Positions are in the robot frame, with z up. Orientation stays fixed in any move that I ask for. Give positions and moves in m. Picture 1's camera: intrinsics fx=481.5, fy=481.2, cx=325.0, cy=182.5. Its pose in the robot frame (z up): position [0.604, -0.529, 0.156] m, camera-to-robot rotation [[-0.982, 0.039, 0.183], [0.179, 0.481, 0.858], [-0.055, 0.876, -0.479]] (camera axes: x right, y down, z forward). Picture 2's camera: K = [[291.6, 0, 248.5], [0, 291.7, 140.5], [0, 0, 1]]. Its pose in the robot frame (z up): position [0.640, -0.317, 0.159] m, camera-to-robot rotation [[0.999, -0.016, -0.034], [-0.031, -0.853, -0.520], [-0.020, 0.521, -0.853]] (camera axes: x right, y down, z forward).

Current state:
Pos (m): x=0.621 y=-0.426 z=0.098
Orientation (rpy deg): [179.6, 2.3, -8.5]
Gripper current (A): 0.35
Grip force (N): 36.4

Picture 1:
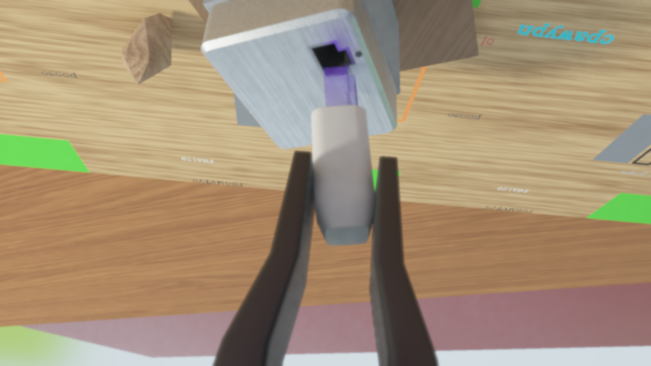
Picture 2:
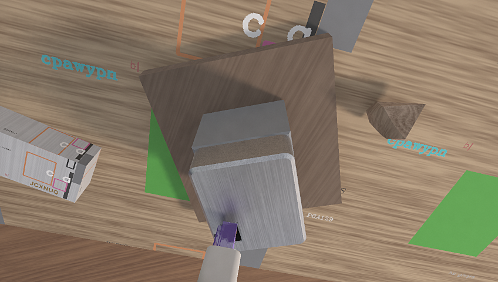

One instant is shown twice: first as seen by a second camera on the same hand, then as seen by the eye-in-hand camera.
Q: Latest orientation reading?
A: [179.6, 2.3, -8.5]
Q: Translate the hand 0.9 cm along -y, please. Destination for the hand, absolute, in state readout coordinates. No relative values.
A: x=0.621 y=-0.435 z=0.098
